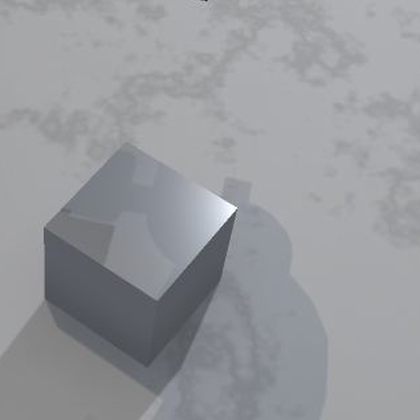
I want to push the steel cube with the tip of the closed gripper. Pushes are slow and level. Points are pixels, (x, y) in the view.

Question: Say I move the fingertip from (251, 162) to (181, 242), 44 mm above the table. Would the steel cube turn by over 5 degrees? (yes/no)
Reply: yes
